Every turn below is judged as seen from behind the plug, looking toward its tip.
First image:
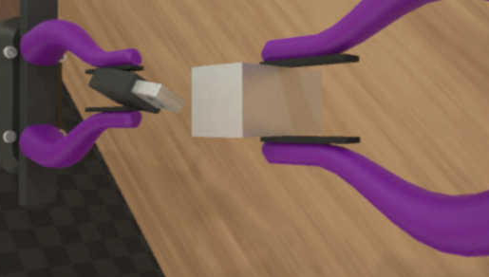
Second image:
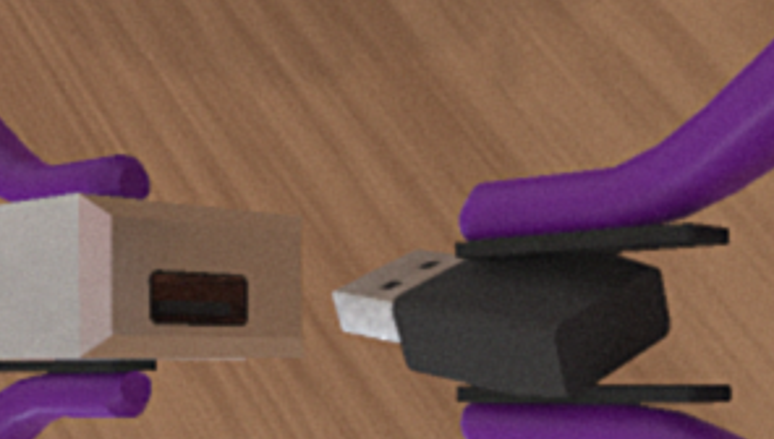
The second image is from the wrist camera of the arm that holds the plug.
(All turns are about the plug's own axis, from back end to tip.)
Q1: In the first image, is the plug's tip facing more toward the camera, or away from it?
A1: toward
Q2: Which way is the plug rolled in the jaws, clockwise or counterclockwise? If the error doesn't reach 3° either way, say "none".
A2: counterclockwise
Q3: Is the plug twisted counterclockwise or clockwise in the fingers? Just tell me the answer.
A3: counterclockwise
